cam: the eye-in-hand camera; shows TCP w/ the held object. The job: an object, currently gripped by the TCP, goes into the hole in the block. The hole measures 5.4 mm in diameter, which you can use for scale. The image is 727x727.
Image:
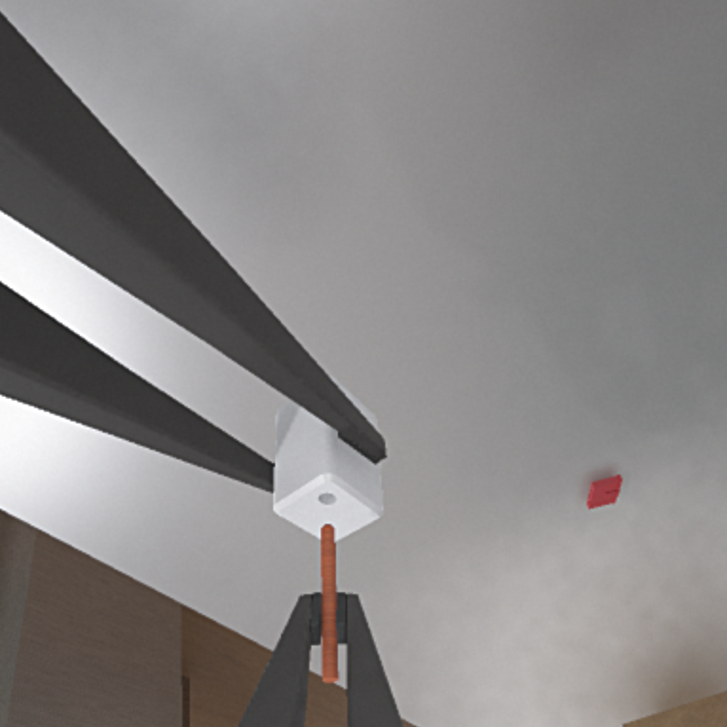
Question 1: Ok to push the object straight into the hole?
Yes. It's lined up and straight, so push it straight in.
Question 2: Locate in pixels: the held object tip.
[327, 525]
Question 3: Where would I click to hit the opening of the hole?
[327, 499]
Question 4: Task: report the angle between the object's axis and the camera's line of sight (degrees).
54
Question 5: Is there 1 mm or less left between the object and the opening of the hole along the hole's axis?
No
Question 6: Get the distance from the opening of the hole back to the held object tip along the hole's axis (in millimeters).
9.0
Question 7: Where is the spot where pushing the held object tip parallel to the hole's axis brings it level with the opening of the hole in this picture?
[327, 499]
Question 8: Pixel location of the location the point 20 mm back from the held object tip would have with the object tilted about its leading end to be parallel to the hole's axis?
[328, 586]
